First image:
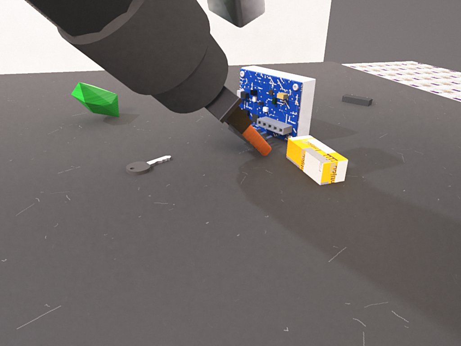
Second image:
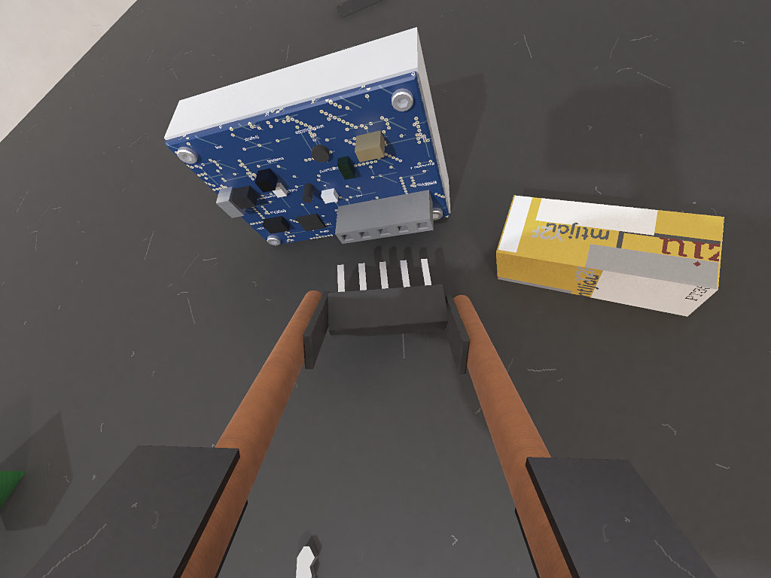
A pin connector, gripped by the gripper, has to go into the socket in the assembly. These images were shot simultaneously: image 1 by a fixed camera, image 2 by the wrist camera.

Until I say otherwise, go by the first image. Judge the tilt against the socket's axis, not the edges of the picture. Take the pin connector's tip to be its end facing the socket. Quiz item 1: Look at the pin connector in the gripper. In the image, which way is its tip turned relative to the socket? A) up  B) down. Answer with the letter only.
A
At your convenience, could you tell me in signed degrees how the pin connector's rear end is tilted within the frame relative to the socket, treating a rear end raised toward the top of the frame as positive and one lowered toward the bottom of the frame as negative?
-4°
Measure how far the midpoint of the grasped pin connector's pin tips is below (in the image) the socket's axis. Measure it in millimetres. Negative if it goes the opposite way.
-0.7
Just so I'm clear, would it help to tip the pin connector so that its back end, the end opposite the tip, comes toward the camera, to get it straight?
No
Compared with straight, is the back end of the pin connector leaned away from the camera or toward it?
Toward the camera
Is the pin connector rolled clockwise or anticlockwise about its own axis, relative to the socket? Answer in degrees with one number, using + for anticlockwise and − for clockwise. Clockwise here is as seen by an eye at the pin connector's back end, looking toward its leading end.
-18
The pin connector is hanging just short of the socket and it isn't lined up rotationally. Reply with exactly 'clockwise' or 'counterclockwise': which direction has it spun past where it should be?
clockwise
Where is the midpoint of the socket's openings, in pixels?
(269, 126)
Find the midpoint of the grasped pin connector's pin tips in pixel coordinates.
(259, 128)
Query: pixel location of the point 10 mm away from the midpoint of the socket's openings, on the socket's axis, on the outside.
(263, 128)
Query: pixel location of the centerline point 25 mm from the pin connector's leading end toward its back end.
(244, 134)
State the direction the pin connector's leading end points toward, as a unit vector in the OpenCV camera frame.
[0.67, -0.33, 0.66]
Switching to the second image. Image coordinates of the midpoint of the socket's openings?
(383, 232)
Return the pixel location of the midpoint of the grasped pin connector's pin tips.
(382, 263)
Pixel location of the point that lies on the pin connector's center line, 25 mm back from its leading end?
(388, 323)
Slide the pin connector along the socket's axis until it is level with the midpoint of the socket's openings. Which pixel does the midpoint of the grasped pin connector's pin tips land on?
(383, 230)
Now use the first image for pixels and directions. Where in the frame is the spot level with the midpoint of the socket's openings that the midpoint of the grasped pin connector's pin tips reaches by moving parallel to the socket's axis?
(269, 125)
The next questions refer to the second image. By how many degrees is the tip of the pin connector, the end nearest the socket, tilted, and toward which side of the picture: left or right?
7° to the left
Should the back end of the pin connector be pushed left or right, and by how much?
Left, 7°
